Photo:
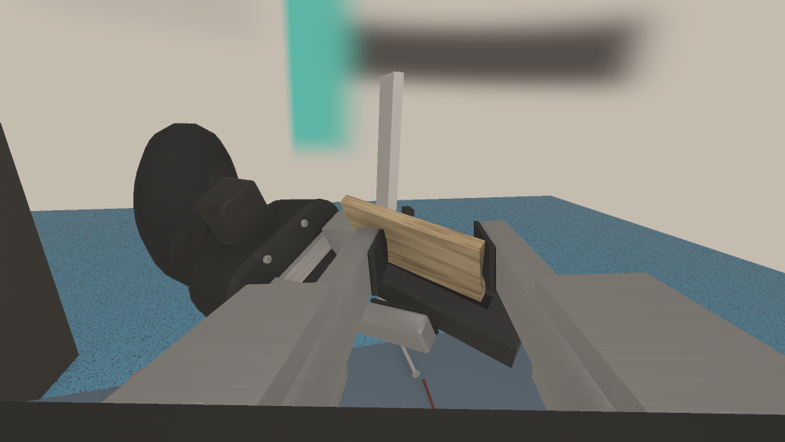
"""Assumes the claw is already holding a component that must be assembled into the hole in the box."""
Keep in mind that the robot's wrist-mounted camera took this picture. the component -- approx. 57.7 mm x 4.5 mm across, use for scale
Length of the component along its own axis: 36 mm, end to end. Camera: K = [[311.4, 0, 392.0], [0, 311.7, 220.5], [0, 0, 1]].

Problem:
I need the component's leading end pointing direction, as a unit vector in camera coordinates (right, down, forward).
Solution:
[0.22, 0.63, 0.75]
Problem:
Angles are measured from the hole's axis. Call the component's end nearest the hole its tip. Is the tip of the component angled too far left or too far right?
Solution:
Too far right
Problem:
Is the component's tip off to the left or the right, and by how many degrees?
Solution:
The right, 5°
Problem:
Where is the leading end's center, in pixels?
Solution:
(419, 270)
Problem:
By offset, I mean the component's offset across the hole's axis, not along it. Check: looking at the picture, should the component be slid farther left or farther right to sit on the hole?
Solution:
Farther right
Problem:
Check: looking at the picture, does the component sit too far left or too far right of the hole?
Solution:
Too far left
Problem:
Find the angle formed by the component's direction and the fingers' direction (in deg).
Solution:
54
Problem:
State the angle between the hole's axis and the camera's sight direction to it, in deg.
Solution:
38
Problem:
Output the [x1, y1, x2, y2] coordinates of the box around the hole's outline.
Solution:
[370, 246, 493, 309]
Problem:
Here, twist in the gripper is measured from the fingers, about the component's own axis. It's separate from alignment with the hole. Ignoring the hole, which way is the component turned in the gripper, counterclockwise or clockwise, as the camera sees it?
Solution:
It's turned clockwise in the gripper.
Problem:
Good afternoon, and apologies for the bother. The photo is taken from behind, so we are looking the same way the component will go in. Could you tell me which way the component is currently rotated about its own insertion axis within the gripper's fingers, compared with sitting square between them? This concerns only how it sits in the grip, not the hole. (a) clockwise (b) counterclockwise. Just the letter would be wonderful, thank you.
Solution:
a
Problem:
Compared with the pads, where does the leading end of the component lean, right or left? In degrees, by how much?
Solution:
6° right
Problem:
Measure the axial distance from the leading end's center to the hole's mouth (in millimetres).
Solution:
4
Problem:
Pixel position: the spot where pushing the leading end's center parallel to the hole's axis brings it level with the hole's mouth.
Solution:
(420, 275)
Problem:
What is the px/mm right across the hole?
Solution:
2.2
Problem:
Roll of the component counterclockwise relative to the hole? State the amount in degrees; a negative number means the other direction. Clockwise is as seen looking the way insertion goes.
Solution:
+1
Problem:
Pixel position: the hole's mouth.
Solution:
(426, 274)
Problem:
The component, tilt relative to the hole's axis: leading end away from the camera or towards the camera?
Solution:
away
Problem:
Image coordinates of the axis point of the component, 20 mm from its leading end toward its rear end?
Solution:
(411, 244)
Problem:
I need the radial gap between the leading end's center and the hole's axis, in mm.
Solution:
3
